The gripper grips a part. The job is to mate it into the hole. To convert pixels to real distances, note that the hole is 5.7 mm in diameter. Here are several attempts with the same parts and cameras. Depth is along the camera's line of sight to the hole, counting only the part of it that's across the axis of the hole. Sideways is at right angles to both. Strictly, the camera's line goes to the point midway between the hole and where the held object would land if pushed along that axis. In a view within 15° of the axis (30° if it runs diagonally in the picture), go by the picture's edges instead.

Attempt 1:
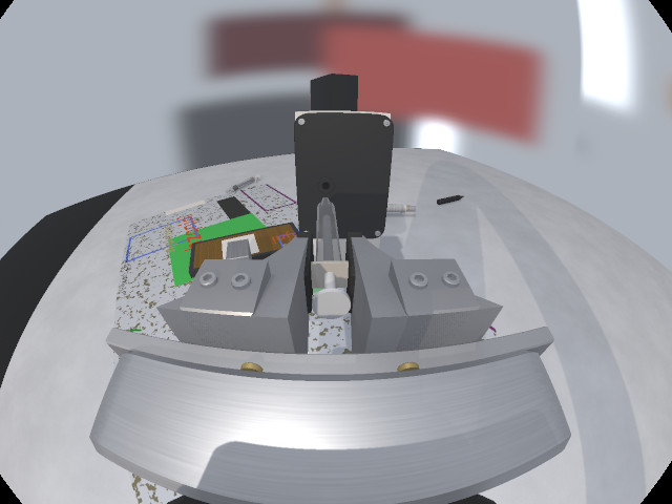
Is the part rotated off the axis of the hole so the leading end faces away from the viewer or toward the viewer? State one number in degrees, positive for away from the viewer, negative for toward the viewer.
1

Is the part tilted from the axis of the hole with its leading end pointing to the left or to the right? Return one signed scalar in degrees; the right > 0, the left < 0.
-2

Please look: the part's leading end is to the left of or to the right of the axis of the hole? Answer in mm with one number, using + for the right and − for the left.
0.1

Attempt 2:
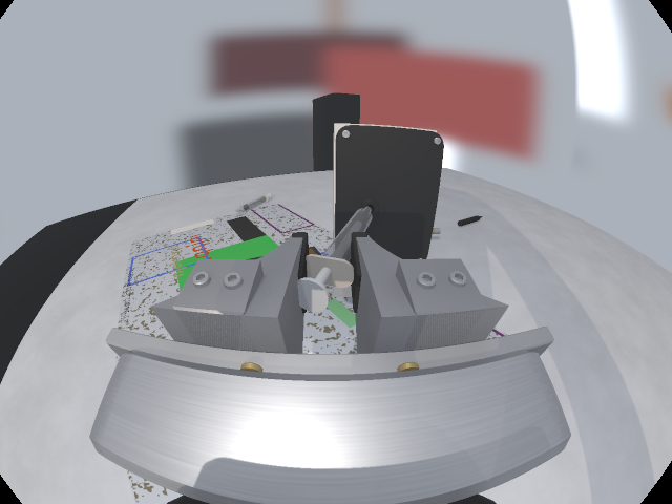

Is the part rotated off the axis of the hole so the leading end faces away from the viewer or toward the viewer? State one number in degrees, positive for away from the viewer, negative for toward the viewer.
10

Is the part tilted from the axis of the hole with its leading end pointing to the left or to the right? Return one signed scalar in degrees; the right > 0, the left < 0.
17

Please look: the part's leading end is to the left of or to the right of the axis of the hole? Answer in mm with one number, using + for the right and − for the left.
-1.4

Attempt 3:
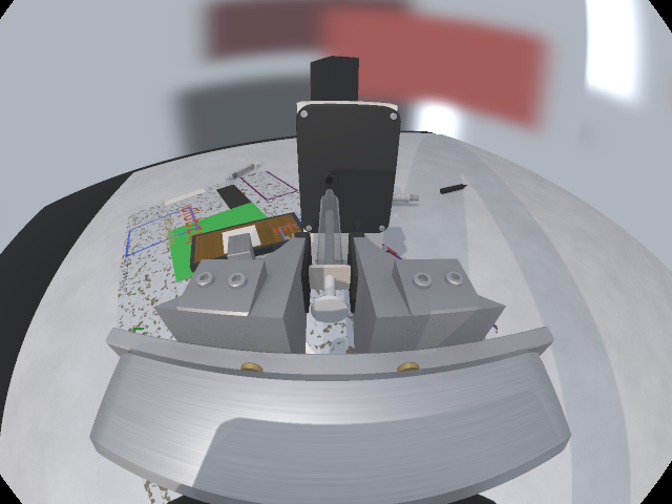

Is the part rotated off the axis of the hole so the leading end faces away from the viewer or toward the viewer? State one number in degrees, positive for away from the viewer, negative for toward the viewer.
0

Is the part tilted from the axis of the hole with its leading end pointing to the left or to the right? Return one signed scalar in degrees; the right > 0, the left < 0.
0

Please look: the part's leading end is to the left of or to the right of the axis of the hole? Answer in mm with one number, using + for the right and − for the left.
0.0

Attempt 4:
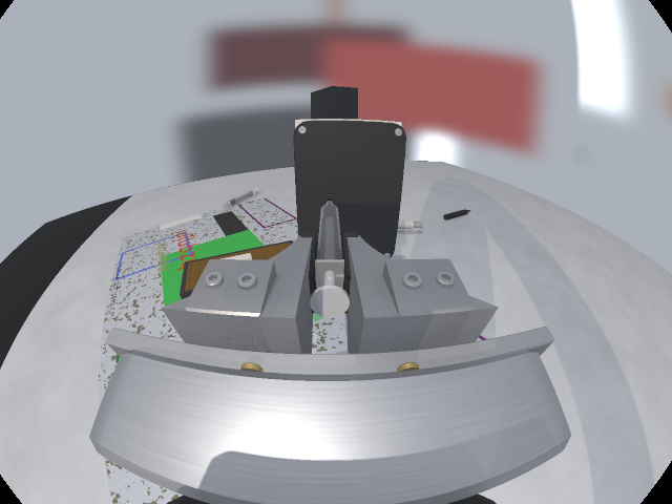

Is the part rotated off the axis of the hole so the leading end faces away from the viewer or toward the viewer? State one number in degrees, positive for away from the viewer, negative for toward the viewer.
0

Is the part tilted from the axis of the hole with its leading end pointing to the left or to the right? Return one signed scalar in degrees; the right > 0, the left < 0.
0

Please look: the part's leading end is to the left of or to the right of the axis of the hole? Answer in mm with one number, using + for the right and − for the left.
-0.1

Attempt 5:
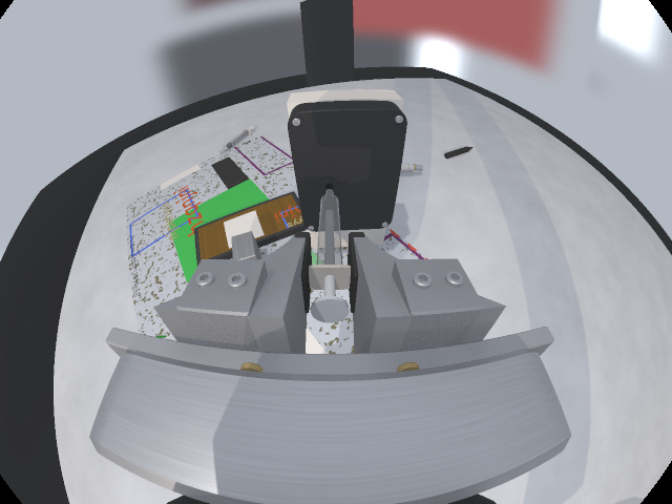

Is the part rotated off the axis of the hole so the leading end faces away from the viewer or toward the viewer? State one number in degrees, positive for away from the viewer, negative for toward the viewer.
15

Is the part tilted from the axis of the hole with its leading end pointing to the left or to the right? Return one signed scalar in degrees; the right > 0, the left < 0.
1

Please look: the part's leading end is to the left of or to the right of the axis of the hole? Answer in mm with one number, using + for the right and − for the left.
-0.1

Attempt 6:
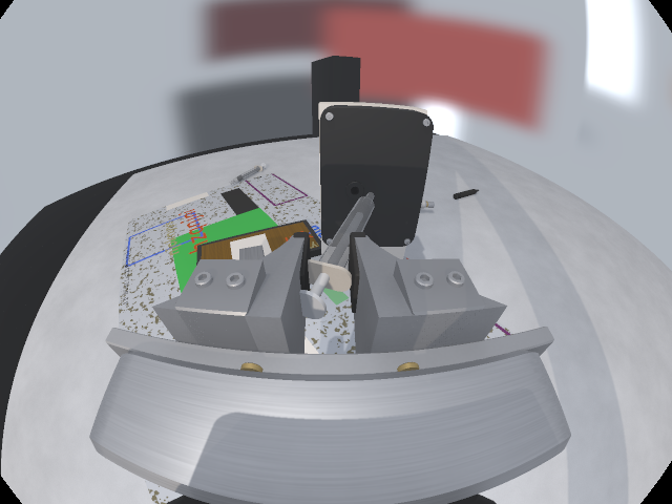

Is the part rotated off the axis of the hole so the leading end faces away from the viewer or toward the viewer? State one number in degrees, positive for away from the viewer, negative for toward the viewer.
7

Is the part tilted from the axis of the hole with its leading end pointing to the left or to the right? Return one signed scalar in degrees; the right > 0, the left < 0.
19

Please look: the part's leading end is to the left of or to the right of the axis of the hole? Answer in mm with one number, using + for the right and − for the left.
8.5

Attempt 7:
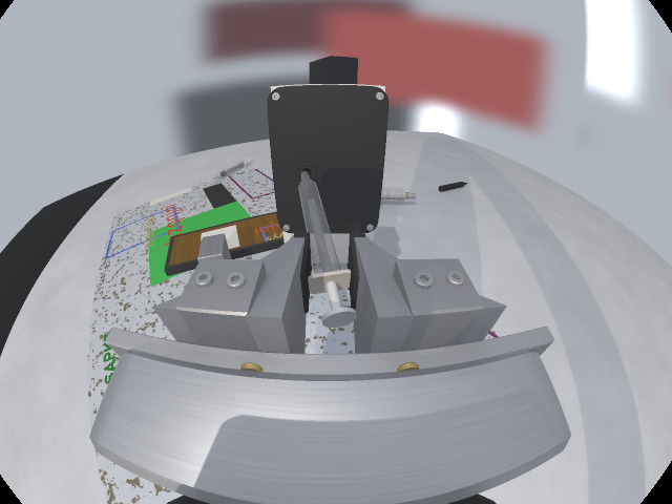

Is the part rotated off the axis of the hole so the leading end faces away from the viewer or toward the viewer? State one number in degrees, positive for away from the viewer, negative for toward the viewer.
-9

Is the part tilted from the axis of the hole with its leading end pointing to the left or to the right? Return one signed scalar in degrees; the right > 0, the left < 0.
-14

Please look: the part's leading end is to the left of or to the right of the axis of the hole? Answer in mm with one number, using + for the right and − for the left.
-1.0

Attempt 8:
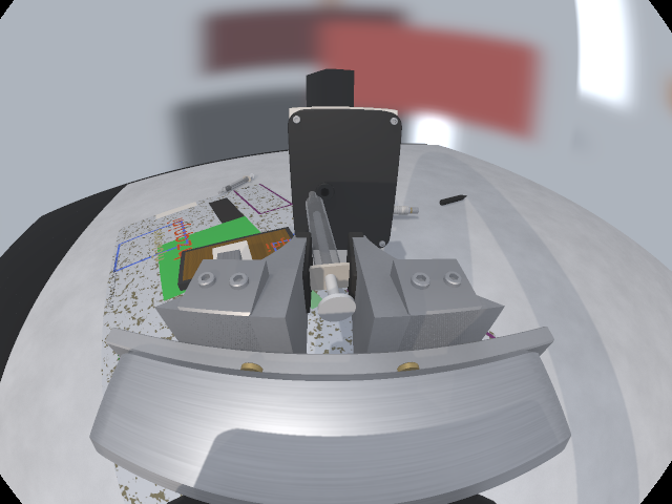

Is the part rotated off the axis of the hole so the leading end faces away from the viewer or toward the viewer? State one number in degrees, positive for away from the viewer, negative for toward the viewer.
-1

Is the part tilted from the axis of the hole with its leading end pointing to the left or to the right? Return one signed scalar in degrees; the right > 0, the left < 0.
-7

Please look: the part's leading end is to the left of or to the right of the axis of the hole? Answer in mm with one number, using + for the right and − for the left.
-7.6
